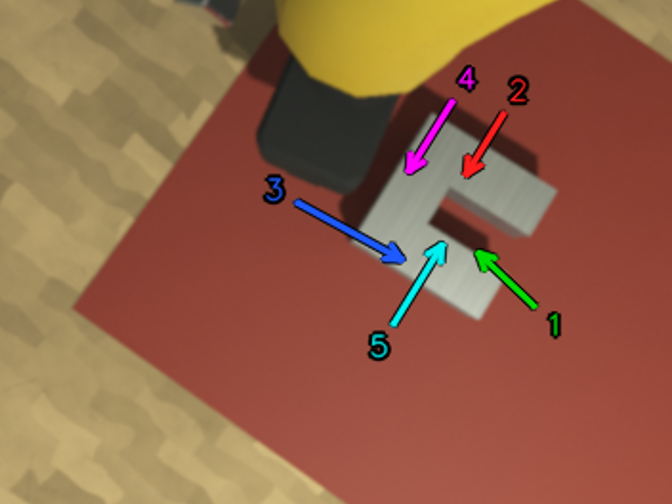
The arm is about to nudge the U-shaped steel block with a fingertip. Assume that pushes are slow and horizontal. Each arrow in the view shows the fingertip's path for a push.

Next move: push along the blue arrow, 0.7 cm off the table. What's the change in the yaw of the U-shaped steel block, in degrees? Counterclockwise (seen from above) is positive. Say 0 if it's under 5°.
25
